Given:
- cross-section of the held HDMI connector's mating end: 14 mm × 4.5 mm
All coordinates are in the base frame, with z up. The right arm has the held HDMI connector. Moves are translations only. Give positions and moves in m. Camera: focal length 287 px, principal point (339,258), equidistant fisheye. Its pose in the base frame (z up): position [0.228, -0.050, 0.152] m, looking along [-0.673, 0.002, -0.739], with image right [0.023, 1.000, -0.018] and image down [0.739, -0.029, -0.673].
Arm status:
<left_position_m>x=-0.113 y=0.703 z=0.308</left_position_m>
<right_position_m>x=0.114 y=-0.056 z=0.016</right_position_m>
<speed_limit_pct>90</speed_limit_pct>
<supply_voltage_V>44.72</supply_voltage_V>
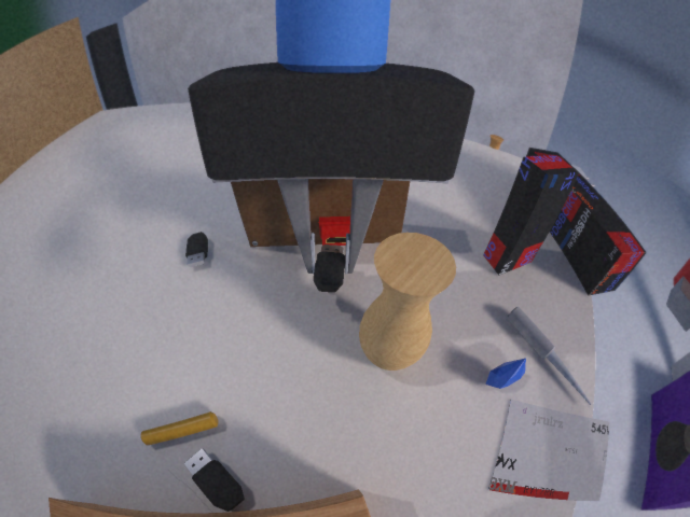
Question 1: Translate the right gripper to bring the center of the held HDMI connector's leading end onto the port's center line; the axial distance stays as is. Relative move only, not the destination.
x=0.000 y=0.003 z=0.000
